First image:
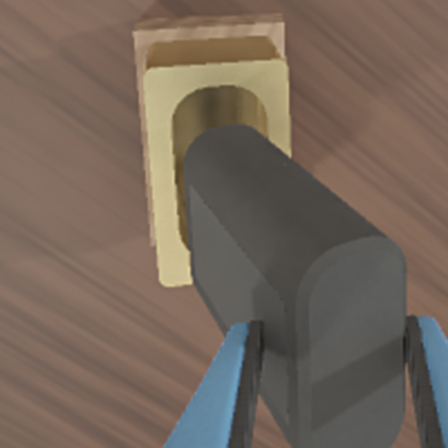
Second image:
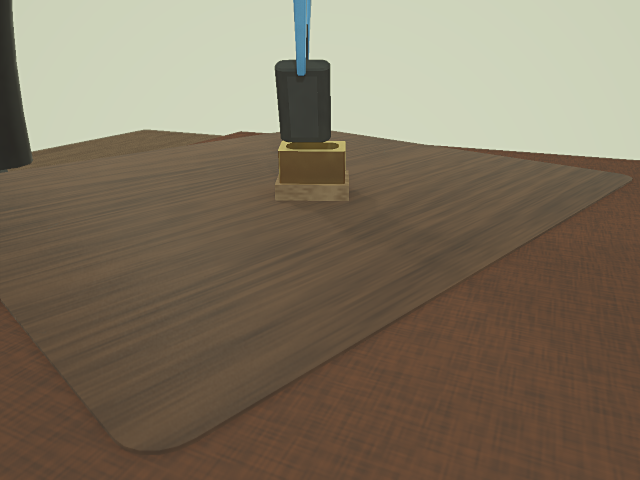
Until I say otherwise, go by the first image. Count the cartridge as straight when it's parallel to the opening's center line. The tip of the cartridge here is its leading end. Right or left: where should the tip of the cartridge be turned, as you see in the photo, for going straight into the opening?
right
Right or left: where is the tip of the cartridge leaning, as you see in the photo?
left
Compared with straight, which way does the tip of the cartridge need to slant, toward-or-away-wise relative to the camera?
Away from the camera
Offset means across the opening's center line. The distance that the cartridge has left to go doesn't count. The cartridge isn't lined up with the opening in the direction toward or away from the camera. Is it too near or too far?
Too far
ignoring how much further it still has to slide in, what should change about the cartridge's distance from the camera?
make it closer
